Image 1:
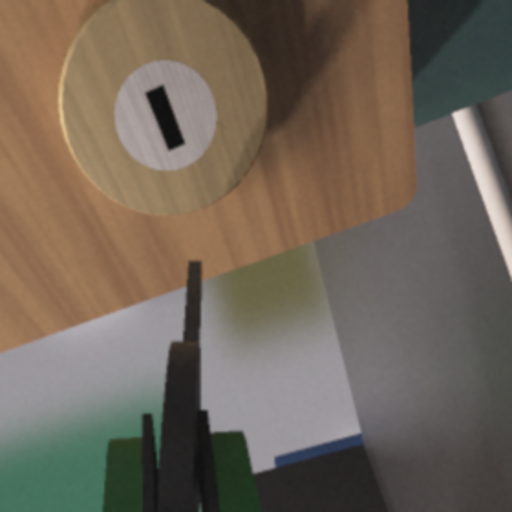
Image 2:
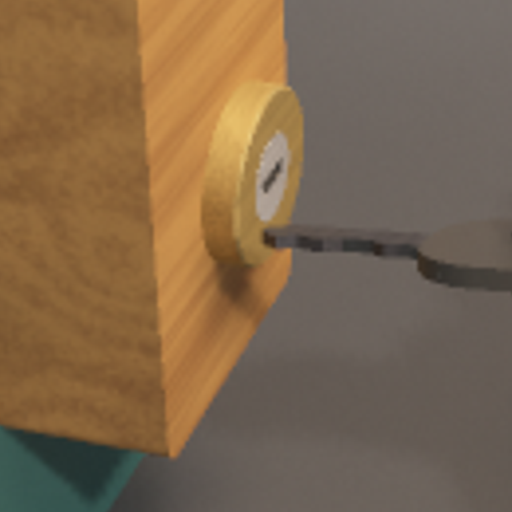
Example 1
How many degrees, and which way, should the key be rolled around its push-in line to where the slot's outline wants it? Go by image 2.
19.6° counterclockwise.

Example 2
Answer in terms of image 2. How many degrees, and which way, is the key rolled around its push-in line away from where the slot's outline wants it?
19.6° clockwise.

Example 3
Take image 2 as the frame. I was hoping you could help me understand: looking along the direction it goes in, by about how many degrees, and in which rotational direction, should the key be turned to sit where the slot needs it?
19.6° counterclockwise

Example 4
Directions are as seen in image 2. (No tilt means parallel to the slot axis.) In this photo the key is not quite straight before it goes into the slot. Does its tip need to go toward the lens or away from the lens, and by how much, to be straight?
Toward the lens, 3.9°

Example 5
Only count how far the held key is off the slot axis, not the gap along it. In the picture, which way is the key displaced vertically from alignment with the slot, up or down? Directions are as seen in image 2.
Down

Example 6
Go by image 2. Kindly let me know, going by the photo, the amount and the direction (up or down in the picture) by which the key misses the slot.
Down, 8.0 mm

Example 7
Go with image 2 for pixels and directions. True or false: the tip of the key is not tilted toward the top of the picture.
True

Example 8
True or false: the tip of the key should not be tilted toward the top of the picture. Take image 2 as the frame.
False

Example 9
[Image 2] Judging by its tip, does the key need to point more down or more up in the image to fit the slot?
up

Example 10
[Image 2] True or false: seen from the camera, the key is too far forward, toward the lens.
True

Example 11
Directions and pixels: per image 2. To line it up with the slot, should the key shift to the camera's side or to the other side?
the other side
